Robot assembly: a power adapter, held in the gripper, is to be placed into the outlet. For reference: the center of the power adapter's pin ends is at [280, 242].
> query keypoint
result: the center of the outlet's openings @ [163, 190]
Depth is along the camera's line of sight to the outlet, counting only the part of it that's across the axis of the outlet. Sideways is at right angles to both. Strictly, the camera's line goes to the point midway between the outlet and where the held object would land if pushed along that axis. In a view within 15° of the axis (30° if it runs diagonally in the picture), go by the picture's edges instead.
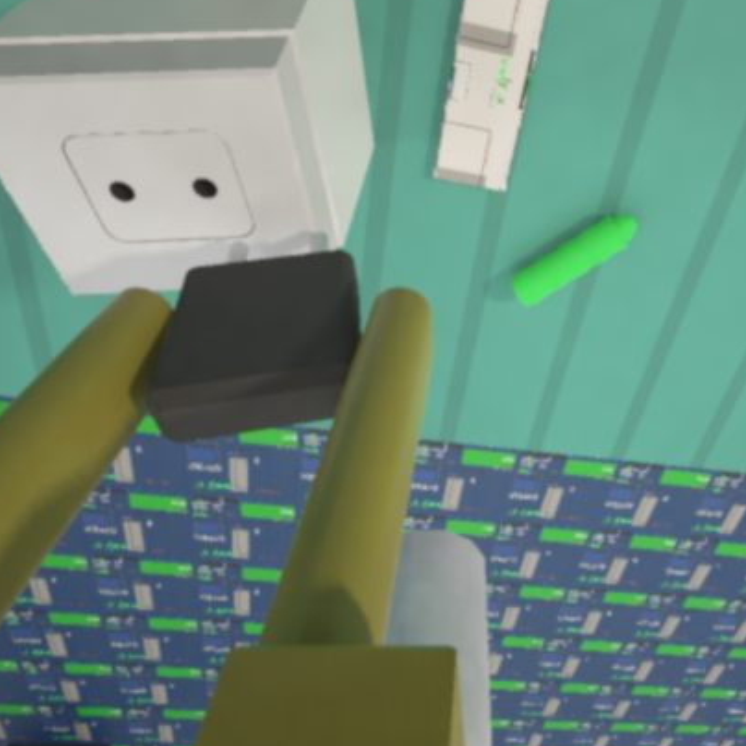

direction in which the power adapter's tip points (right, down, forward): [-0.21, -0.62, 0.76]
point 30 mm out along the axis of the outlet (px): [118, 270]
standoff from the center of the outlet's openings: 4 mm
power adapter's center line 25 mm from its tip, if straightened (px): [259, 310]
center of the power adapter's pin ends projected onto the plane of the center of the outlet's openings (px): [282, 233]
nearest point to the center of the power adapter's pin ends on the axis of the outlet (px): [158, 199]
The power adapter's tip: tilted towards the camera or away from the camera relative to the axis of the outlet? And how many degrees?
away, 9°
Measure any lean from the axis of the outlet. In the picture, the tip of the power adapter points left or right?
left
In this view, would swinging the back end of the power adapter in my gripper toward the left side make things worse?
No
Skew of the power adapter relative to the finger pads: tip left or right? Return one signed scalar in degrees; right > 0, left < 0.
-12
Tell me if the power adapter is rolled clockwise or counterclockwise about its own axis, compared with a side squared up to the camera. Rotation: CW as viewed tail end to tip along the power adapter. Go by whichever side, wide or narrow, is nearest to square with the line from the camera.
counterclockwise
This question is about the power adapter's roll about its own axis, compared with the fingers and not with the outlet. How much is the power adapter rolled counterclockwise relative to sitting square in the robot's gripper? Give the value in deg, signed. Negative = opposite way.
1
